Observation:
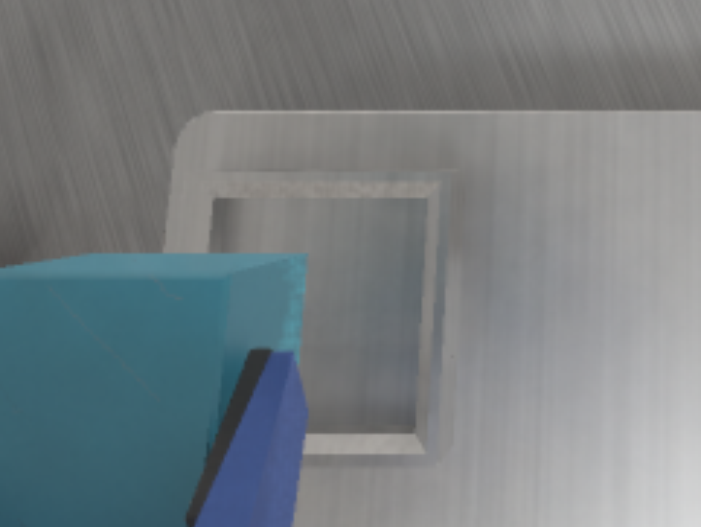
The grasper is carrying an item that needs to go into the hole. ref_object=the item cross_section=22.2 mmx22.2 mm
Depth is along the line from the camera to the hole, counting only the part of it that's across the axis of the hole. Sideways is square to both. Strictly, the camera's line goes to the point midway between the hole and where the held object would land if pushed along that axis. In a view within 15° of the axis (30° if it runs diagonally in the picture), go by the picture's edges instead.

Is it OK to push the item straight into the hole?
Yes. It's lined up and straight, so push it straight in.

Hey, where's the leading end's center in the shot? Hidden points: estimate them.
[190, 369]

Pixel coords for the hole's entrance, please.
[306, 314]

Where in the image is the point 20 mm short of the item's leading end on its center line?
[89, 412]

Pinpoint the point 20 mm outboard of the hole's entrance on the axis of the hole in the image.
[250, 337]

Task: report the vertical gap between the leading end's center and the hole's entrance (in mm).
34 mm

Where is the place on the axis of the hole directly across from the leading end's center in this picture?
[200, 358]

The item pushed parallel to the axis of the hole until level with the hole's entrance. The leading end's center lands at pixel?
[299, 322]

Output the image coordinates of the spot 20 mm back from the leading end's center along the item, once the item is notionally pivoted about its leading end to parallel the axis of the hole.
[88, 412]

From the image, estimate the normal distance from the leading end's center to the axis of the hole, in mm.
1 mm
